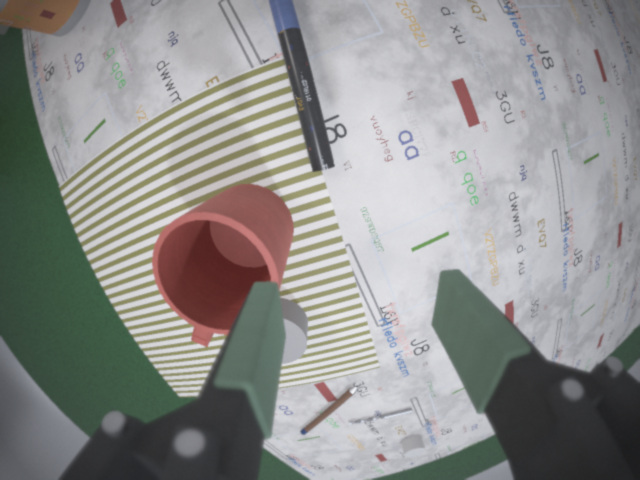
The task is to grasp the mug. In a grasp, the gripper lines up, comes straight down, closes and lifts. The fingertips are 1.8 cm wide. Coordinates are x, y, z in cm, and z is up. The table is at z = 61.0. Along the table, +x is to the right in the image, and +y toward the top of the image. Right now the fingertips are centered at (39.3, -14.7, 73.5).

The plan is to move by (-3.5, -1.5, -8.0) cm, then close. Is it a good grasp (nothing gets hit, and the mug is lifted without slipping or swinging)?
Yes

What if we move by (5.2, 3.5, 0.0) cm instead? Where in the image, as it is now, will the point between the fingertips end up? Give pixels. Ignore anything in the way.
(524, 200)

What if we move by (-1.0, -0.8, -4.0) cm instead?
(324, 270)

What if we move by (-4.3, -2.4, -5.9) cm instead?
(263, 282)

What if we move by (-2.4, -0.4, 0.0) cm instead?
(282, 316)
